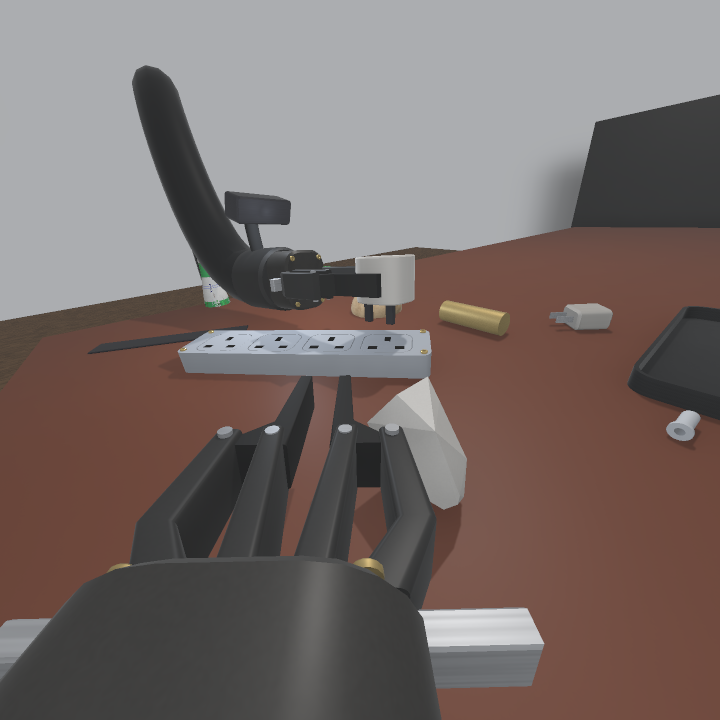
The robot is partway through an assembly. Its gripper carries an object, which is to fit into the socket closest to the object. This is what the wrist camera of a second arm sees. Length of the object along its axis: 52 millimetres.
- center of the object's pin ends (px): (386, 320)
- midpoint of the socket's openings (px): (386, 342)
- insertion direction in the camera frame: [0.07, 0.89, 0.46]
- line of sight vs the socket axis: 65.7°
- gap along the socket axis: 14.5 mm
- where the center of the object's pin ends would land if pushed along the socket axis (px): (386, 336)

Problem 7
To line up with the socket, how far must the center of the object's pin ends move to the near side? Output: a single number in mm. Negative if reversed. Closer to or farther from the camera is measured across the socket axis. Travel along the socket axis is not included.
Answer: 14.1

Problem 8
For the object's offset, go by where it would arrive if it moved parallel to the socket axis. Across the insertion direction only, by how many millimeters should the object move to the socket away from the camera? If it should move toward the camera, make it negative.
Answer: -14.1 mm

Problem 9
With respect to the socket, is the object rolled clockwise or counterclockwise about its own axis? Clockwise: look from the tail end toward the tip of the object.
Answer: clockwise

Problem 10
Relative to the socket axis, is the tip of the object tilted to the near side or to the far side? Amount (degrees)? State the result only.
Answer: near side, 7.3°

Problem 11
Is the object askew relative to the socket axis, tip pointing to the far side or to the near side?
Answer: near side
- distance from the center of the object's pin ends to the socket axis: 14.1 mm
